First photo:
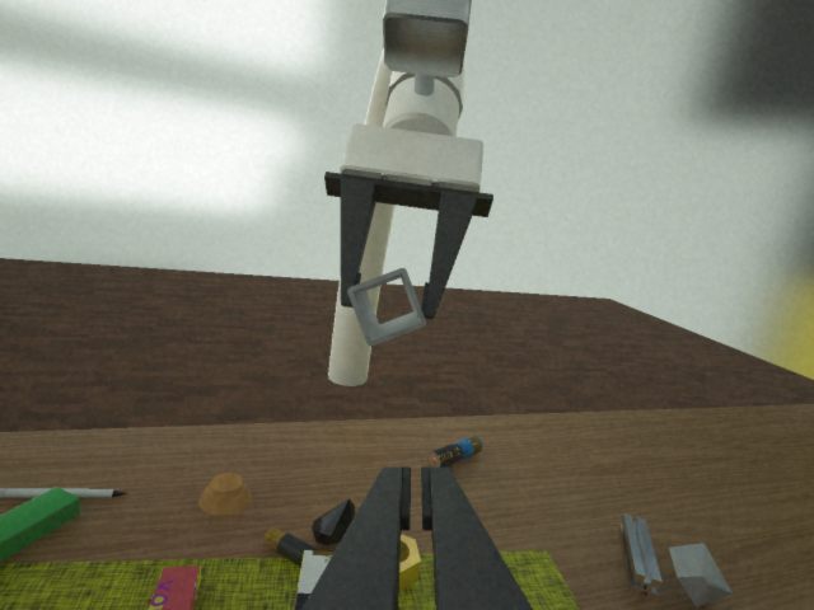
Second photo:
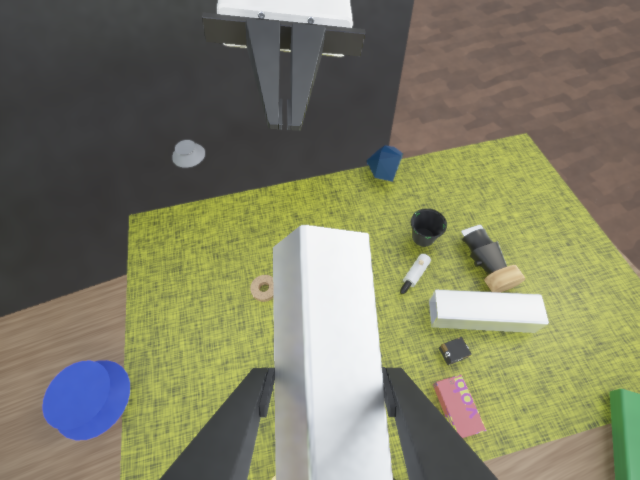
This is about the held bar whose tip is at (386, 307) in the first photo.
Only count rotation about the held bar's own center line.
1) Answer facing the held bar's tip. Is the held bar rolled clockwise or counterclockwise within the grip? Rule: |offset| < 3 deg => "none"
Counterclockwise

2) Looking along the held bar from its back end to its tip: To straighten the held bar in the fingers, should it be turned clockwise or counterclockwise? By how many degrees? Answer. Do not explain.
29 deg counterclockwise

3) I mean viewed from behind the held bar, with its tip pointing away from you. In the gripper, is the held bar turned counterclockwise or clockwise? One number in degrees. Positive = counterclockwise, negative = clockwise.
-29
